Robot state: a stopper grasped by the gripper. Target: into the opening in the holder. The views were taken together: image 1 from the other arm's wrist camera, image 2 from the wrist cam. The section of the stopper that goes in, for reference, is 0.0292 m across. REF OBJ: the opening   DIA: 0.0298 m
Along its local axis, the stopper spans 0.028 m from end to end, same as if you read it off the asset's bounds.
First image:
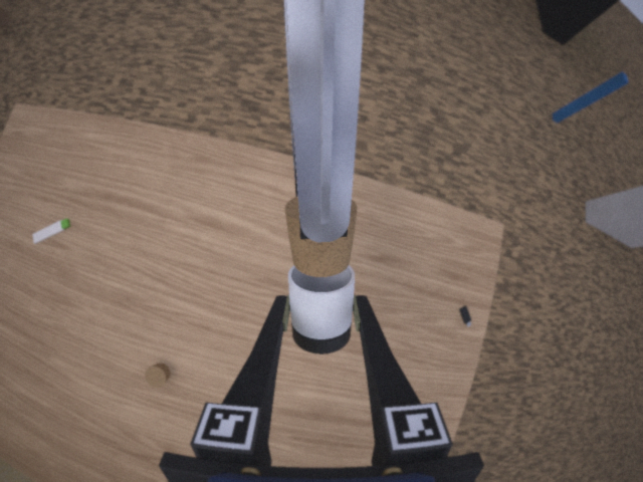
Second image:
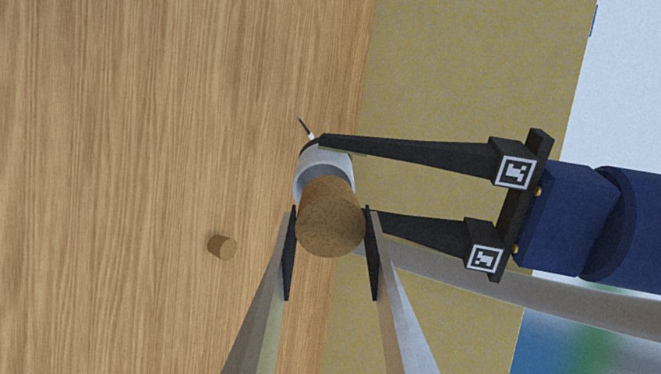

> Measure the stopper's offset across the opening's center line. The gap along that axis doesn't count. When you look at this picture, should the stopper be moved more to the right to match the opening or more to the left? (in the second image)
left
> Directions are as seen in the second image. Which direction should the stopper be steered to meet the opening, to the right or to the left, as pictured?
It should be steered to the left.
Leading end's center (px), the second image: (327, 199)
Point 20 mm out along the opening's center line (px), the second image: (322, 208)
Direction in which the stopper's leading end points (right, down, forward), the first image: [0.01, 0.85, 0.52]
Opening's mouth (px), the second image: (323, 190)
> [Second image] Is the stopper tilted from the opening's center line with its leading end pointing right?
No
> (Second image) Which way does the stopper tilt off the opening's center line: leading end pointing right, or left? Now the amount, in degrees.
Left, 3.1°
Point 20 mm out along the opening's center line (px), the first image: (321, 238)
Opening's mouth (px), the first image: (321, 274)
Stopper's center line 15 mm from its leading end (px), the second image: (329, 214)
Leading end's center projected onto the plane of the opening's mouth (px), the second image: (327, 190)
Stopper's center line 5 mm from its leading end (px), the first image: (321, 251)
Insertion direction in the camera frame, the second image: [0.00, -0.42, 0.91]
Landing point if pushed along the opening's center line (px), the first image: (321, 276)
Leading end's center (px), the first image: (321, 260)
